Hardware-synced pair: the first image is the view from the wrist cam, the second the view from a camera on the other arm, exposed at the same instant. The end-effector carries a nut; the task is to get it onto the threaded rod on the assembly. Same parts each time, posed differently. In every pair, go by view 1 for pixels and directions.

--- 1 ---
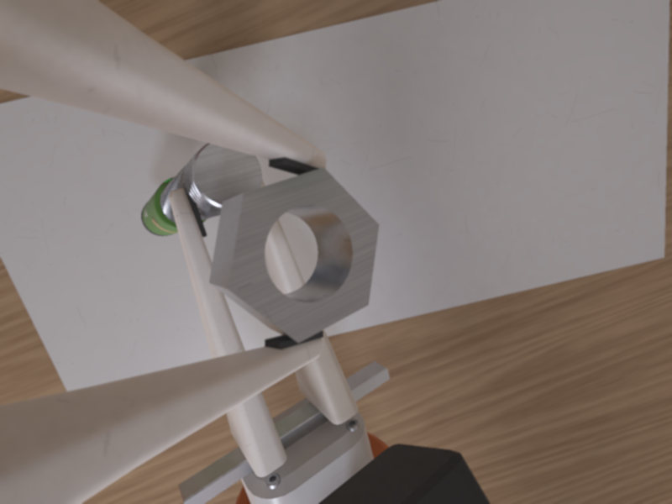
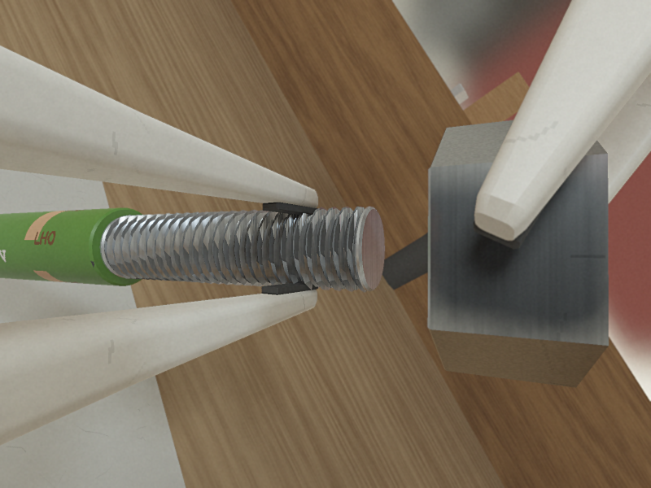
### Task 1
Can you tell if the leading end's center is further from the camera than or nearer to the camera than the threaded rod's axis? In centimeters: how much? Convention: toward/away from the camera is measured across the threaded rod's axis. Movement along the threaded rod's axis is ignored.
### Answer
0.13 cm further
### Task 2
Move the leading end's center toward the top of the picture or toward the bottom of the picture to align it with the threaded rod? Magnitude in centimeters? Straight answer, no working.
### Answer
2.31 cm up
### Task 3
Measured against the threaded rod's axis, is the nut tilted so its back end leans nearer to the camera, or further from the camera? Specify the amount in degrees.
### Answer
0 degrees
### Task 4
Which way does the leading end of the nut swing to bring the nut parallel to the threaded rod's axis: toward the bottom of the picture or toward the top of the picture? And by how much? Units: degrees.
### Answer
0 degrees
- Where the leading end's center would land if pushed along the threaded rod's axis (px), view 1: (257, 252)

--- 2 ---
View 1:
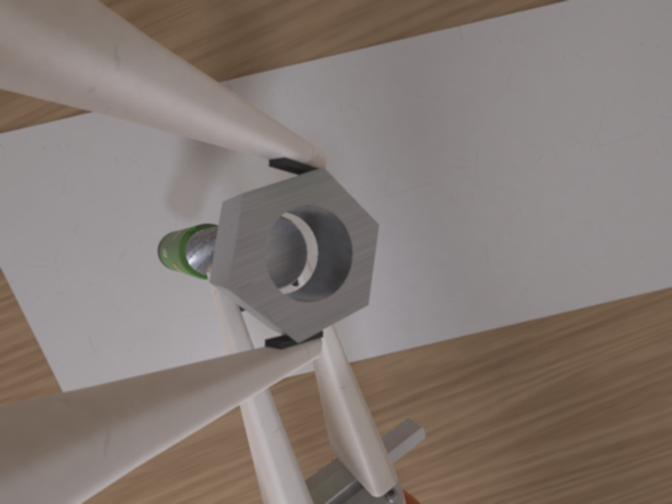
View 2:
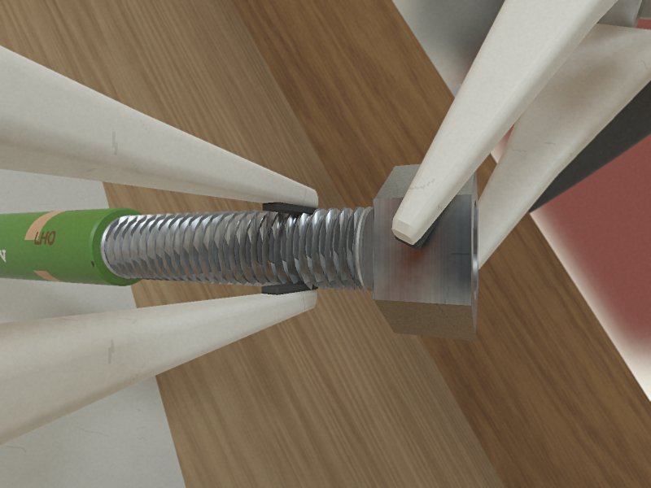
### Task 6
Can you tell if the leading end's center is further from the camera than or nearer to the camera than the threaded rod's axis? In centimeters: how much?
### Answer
0.00 cm
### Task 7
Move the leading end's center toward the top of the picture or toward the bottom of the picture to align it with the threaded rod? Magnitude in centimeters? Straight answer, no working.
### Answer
0.00 cm
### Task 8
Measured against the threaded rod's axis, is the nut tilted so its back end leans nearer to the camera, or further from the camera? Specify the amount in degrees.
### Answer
0 degrees
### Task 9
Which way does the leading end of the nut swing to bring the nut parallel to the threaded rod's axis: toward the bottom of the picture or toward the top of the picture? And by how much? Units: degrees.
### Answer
0 degrees
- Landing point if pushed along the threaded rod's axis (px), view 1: (274, 252)

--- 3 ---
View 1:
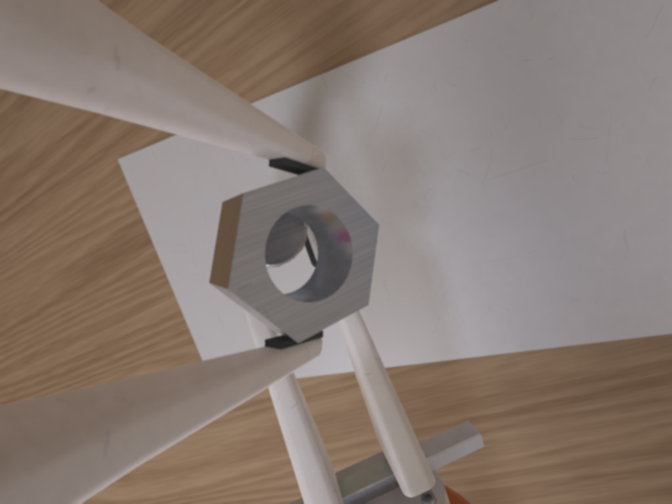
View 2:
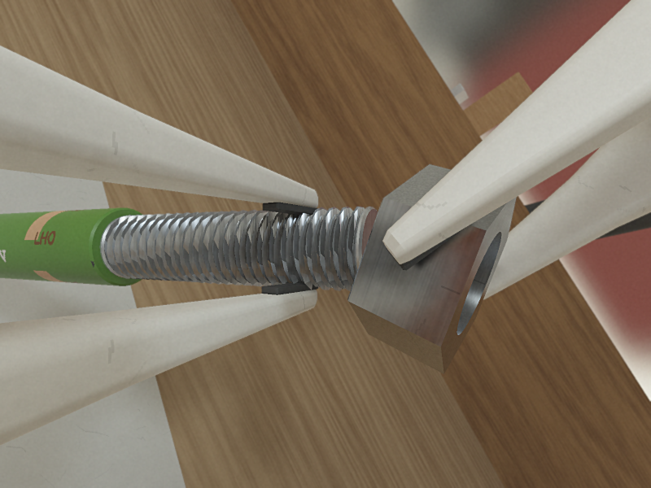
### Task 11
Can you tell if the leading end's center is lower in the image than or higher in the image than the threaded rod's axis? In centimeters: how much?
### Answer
0.58 cm lower
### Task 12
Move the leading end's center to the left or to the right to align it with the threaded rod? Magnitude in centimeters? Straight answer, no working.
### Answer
0.27 cm left
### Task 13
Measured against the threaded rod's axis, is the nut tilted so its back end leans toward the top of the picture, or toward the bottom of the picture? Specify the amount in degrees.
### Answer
1 degree up
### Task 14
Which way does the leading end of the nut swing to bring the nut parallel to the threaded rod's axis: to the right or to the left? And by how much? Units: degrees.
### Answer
21 degrees right
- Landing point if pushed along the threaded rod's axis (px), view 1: (280, 252)

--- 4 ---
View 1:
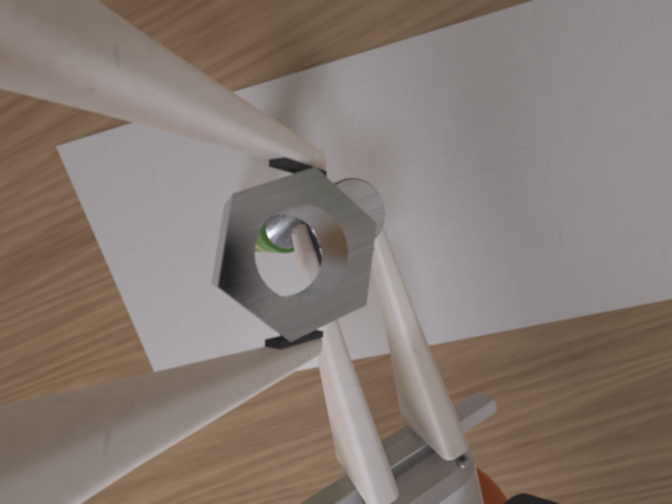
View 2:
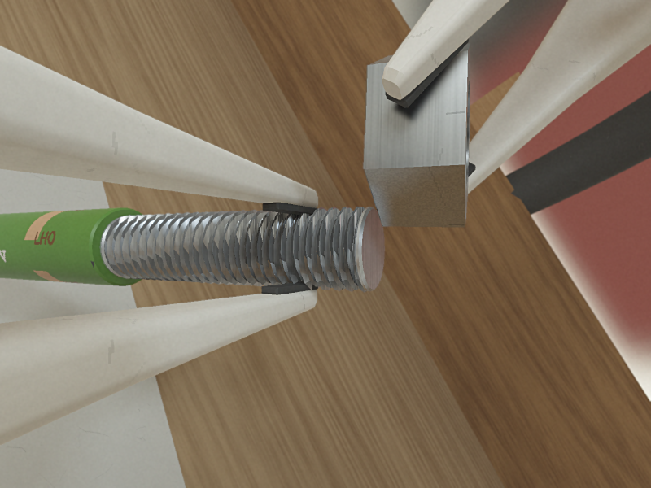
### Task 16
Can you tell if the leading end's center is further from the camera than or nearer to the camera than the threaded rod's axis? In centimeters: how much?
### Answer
2.19 cm nearer
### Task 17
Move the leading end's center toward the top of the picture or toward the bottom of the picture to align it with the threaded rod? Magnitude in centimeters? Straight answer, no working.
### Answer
0.89 cm up
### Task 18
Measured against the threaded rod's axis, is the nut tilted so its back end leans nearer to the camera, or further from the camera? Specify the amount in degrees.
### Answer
1 degree further
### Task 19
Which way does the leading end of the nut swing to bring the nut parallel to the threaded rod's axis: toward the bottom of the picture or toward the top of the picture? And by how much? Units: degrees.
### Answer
3 degrees up
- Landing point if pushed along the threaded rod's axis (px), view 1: (280, 254)

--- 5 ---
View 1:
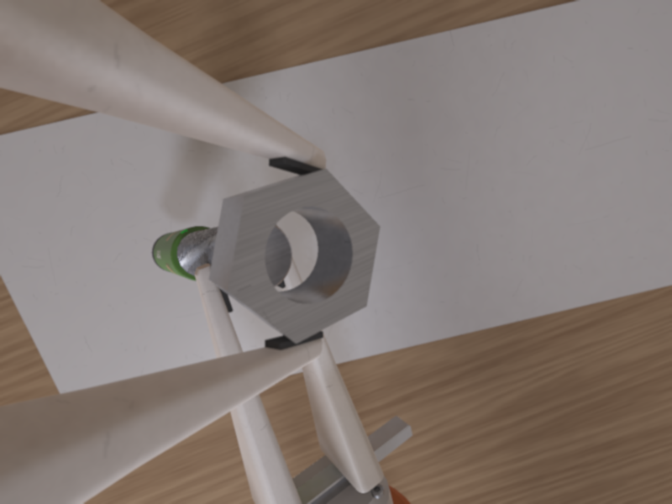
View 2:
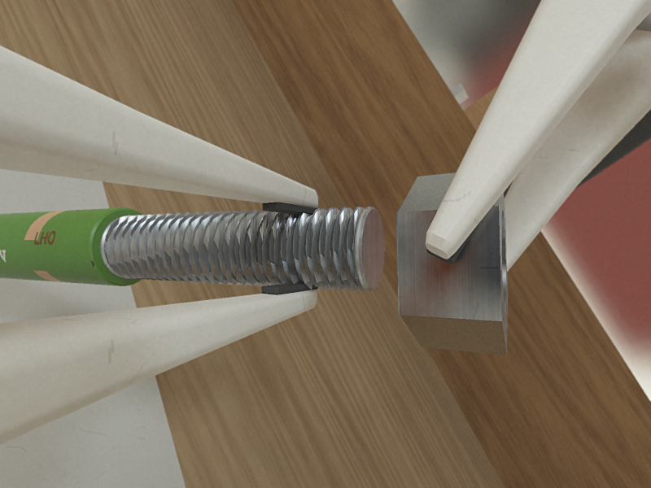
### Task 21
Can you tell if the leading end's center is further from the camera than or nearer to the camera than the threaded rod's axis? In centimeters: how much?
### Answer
0.21 cm further
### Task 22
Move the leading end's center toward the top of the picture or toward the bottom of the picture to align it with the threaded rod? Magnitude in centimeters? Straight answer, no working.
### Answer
0.16 cm down
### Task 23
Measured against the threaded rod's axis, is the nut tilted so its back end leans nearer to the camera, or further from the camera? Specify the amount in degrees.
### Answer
0 degrees
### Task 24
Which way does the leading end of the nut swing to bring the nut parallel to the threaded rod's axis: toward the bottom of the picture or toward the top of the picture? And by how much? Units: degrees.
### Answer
4 degrees down
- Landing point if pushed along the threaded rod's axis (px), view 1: (267, 250)

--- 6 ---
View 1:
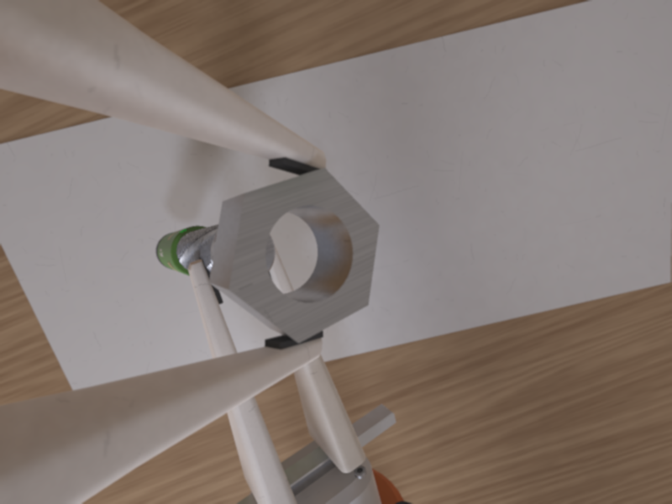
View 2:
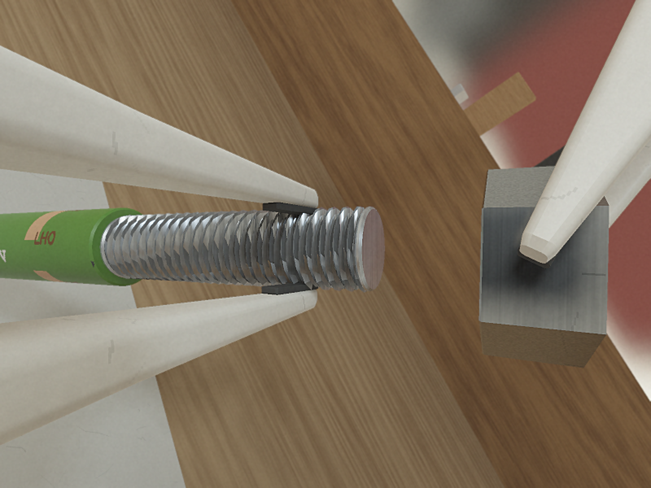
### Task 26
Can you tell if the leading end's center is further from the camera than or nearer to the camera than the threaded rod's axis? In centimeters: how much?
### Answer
0.25 cm further
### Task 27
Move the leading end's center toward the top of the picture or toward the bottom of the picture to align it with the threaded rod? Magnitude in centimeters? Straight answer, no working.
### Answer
0.01 cm down
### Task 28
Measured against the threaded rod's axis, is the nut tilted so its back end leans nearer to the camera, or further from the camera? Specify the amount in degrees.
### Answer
2 degrees further
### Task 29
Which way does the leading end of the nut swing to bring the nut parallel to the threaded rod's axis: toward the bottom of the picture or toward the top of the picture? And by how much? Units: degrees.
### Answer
1 degree down
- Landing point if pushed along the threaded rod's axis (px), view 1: (253, 252)
